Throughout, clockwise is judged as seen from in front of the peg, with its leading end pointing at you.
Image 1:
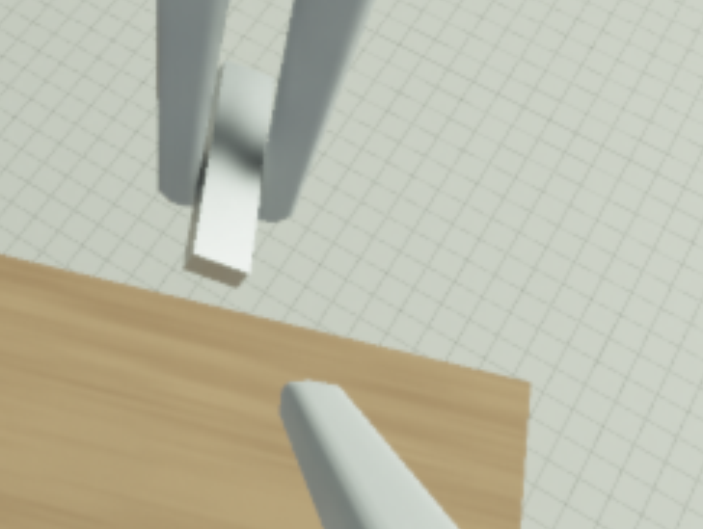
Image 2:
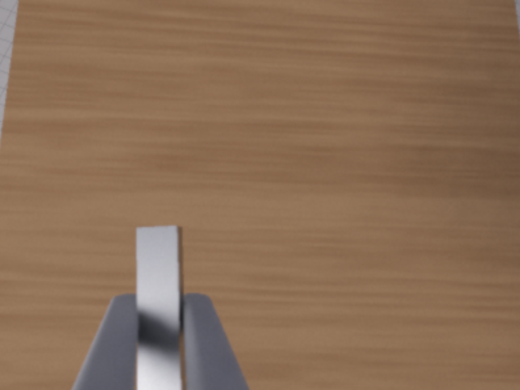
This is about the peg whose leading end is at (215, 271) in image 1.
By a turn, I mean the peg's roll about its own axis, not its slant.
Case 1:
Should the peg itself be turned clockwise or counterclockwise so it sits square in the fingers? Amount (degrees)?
Counterclockwise, 16.1°

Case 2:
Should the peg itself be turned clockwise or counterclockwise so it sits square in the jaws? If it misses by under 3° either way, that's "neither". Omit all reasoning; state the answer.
Counterclockwise
